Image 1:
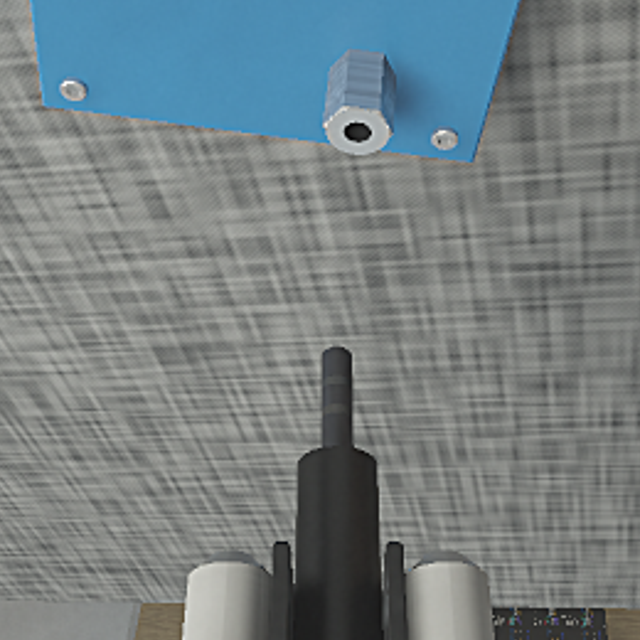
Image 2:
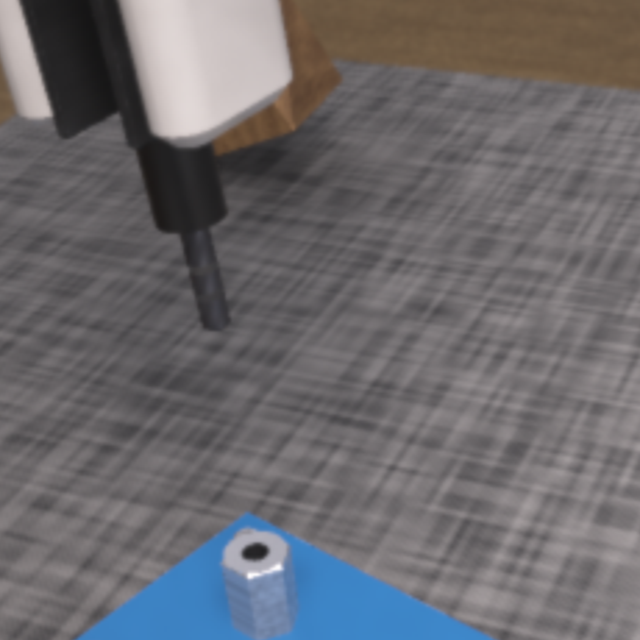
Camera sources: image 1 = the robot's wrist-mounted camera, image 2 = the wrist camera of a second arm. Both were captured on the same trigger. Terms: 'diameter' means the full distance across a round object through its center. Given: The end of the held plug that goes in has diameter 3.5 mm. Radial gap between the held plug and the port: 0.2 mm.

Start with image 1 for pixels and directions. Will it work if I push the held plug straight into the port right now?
No. Swing the held plug's rear end 5° left, pivoting on its tip. Then guide it straight in.
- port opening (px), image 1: (357, 132)
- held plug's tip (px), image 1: (336, 352)
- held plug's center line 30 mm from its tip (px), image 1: (338, 624)
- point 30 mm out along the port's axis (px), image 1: (341, 311)
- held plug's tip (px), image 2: (217, 326)
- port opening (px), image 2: (255, 552)
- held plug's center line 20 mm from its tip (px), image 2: (179, 166)
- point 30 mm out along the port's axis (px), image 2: (224, 366)
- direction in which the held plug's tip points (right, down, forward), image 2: [0.13, 0.79, 0.61]
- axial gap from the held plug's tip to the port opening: 35.7 mm
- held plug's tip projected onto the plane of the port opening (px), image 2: (255, 552)
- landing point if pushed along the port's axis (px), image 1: (356, 131)

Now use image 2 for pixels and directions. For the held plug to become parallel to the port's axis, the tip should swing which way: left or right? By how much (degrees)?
left, 3°

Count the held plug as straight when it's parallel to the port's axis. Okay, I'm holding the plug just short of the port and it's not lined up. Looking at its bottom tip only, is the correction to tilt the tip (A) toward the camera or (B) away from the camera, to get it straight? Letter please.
B

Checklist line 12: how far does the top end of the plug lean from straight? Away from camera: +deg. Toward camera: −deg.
3°
